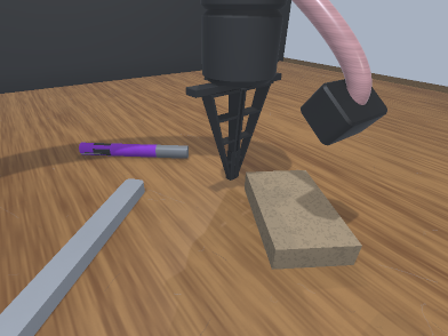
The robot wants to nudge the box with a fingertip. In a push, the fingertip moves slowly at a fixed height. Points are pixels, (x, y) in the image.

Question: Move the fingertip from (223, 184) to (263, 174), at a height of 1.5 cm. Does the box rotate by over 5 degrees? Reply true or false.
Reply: true
